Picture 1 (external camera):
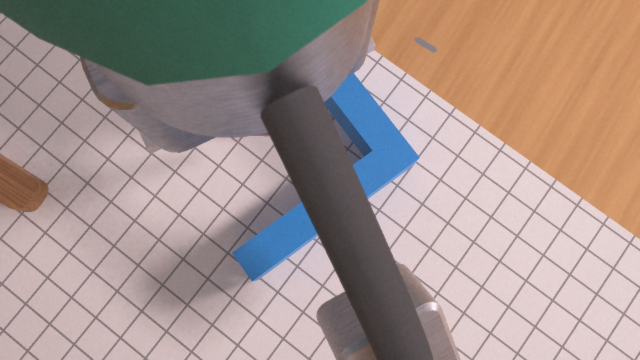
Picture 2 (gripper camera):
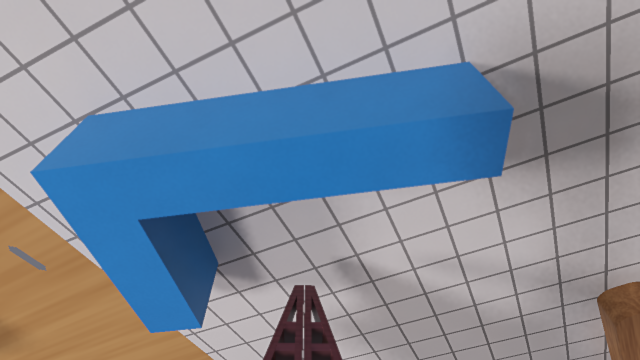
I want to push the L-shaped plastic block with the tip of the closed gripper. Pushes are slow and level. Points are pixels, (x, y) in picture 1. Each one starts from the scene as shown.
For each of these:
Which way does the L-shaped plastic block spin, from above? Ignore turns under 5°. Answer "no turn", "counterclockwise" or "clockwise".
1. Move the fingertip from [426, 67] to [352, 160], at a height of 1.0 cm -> no turn
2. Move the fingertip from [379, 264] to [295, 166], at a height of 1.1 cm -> clockwise
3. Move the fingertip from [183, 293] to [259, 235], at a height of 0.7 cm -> no turn
